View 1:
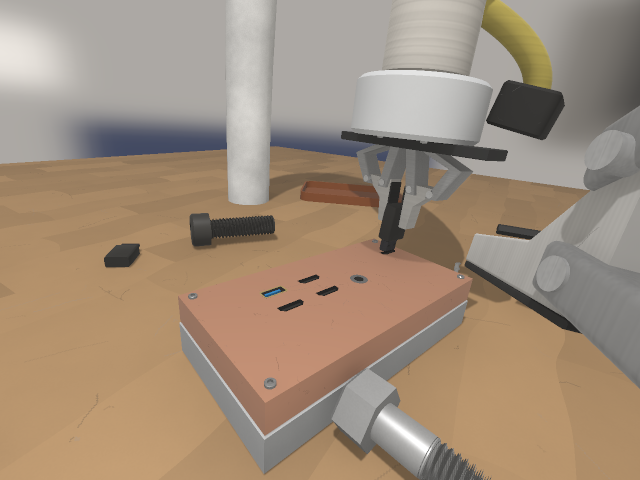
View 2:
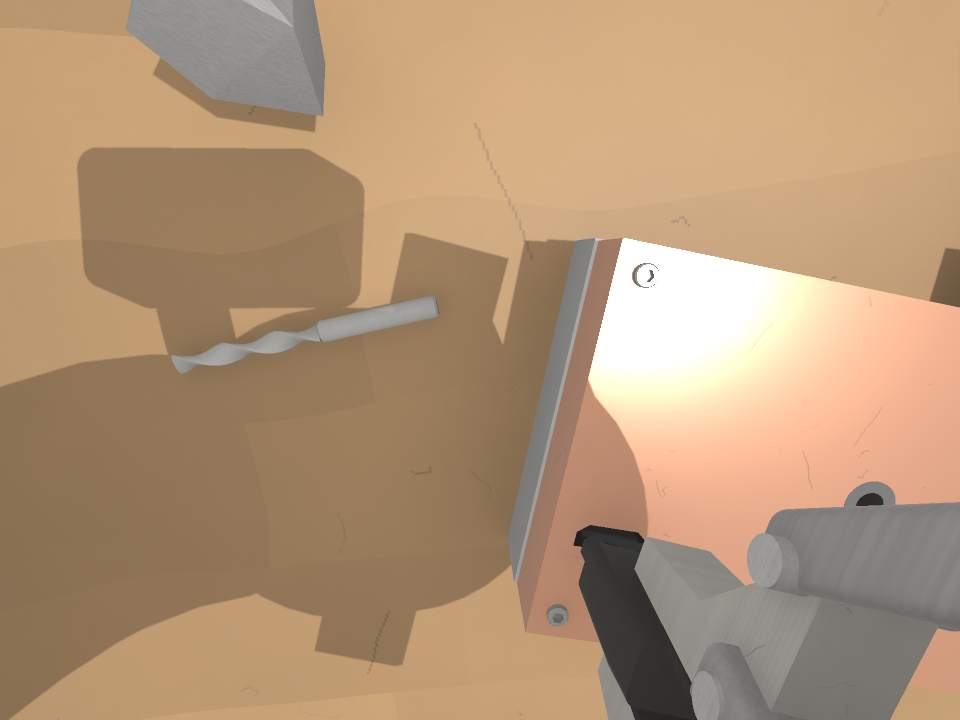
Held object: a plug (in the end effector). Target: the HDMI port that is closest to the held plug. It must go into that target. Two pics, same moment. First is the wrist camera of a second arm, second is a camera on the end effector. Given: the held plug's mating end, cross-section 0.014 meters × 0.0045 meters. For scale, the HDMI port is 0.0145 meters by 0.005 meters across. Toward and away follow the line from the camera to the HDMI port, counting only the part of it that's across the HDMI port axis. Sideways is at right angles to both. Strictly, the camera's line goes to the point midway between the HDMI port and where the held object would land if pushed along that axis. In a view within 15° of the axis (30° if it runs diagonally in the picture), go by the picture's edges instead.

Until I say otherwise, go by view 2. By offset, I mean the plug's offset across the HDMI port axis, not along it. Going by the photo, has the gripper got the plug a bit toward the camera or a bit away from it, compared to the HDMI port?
A bit away from the camera, 1 mm.

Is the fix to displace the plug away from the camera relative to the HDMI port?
No

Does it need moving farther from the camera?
No.

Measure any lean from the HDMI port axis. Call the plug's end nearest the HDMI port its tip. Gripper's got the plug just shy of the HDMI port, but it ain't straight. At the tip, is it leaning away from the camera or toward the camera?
Away

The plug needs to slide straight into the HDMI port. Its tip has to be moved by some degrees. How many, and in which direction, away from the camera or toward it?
4 degrees, toward the camera.

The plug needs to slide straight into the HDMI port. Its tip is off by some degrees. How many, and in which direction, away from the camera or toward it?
4 degrees, away from the camera.

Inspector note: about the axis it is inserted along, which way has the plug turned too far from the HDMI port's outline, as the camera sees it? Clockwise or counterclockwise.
clockwise

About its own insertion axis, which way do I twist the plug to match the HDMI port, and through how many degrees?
Counterclockwise, through 3 degrees.

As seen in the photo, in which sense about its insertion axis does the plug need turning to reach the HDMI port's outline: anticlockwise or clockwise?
anticlockwise
